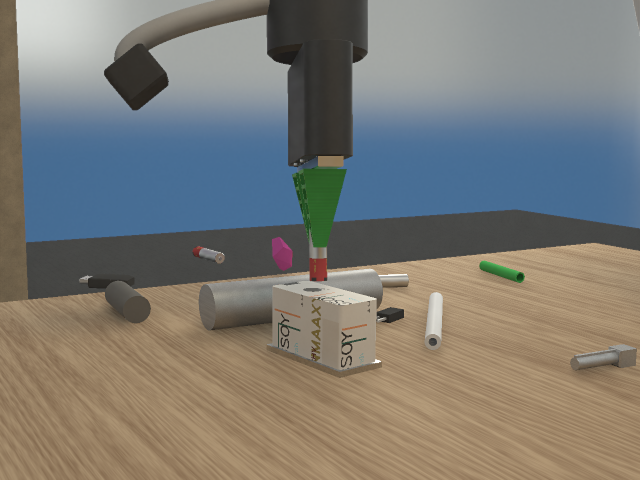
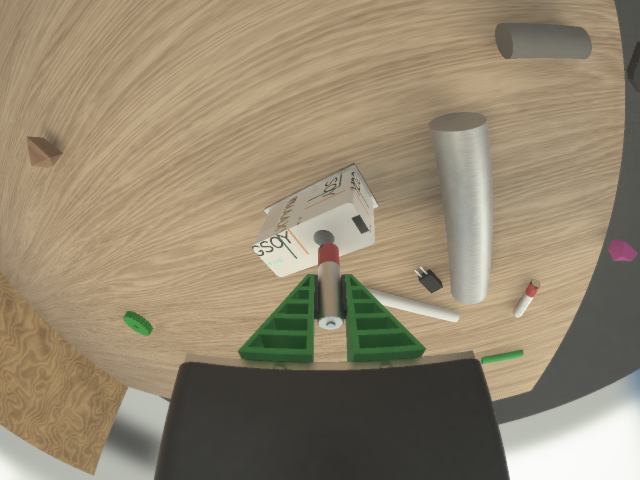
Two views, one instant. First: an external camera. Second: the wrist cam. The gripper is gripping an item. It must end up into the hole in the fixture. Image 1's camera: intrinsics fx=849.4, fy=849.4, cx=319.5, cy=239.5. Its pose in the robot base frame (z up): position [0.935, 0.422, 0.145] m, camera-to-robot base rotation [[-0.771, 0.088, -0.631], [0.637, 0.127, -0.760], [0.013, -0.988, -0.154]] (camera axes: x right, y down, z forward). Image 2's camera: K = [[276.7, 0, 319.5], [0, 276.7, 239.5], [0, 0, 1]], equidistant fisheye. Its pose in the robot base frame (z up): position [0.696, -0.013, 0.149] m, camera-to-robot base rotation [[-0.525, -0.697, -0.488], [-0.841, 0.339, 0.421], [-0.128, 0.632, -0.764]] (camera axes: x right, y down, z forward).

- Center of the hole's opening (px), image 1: [312, 289]
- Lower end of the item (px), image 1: [318, 281]
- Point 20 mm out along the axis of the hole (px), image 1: [312, 256]
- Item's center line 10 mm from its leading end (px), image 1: [318, 264]
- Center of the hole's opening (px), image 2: [323, 238]
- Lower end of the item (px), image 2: [328, 250]
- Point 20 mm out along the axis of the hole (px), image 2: [318, 265]
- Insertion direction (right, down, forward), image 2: [0.13, -0.63, 0.76]
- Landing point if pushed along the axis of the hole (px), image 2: [329, 244]
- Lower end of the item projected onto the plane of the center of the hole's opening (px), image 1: [318, 288]
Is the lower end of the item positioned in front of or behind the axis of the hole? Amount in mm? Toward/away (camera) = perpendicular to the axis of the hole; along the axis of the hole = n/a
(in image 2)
3.4 mm behind
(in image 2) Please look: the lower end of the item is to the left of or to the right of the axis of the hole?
Right
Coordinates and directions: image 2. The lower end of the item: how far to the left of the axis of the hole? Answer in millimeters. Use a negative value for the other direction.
-3.4
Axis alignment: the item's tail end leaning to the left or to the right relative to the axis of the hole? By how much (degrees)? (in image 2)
7 deg right
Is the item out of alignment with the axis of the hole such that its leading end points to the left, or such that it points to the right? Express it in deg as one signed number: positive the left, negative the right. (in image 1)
-1
